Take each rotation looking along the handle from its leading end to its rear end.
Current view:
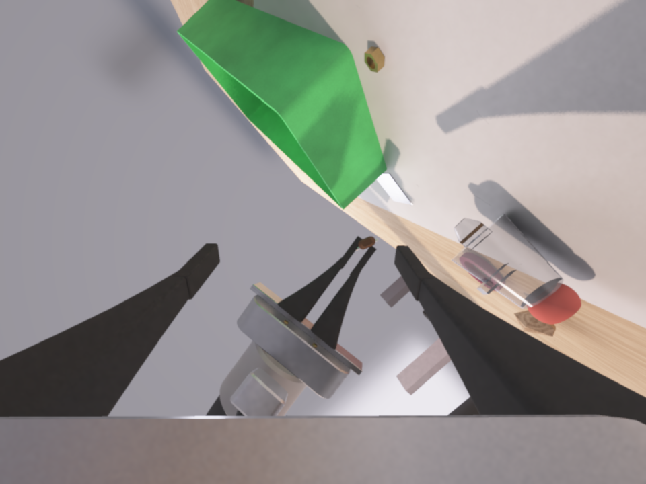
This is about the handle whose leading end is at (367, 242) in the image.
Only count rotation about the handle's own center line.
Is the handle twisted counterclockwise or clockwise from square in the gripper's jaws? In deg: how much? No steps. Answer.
Clockwise, 29°

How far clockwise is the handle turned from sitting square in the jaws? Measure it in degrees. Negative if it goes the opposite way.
29
